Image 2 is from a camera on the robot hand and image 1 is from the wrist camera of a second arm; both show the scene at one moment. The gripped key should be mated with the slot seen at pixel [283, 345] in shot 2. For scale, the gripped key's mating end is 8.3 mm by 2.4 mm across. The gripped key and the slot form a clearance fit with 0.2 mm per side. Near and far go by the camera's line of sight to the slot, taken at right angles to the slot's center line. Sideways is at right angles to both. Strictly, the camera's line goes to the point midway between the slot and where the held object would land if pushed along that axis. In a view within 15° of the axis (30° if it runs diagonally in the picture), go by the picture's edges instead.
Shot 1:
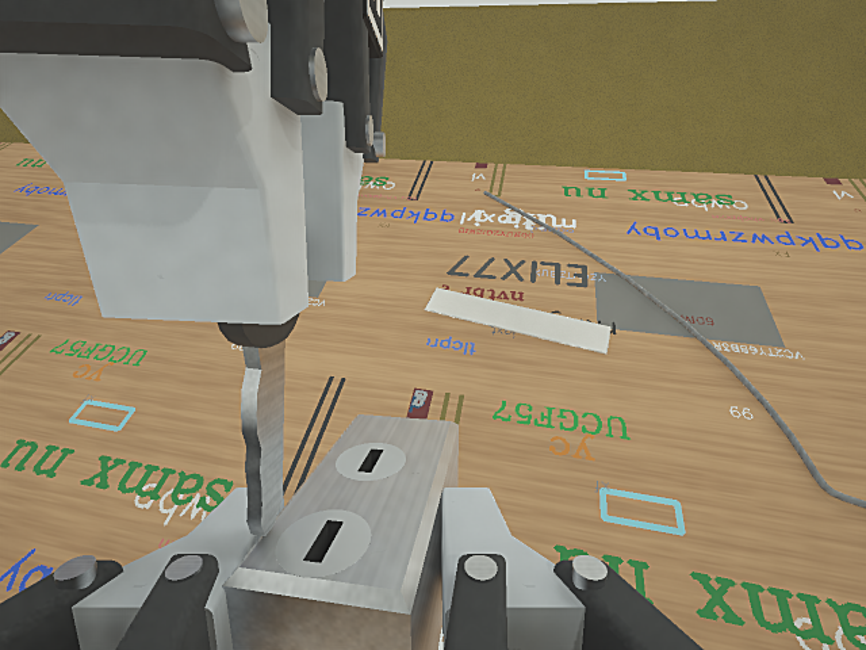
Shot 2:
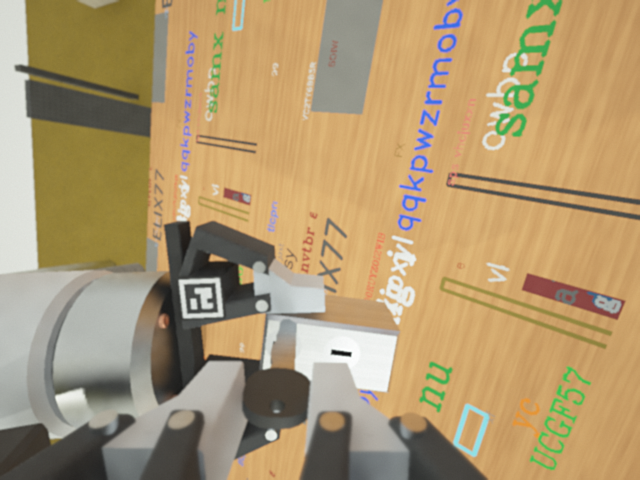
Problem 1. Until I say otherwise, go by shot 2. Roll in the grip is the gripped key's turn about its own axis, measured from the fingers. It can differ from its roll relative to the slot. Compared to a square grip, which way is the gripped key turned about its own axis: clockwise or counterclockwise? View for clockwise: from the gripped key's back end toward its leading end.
Clockwise
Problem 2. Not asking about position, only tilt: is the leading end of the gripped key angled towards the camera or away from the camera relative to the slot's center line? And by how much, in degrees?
Towards, 3.4 deg
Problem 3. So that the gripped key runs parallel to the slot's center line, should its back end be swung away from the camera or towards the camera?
Towards
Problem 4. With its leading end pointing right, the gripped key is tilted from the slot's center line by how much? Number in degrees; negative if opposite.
-4.7
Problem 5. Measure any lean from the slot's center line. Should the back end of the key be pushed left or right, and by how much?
Left, 4.7°
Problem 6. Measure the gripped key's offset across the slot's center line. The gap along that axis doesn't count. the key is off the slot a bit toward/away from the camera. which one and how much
toward, 10 mm
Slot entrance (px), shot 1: (324, 540)
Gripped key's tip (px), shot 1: (262, 530)
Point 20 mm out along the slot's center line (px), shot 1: (315, 421)
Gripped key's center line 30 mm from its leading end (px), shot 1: (264, 345)
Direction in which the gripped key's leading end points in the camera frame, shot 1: [-0.08, 0.98, 0.17]
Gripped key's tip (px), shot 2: (286, 321)
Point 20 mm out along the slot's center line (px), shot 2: (276, 375)
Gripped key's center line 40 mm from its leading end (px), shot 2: (278, 396)
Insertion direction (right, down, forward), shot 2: [0.01, -0.16, 0.99]
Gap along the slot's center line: 0.001 m
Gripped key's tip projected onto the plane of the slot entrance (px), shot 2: (286, 321)
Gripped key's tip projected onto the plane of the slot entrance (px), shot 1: (262, 533)
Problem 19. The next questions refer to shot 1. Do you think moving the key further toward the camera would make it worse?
No
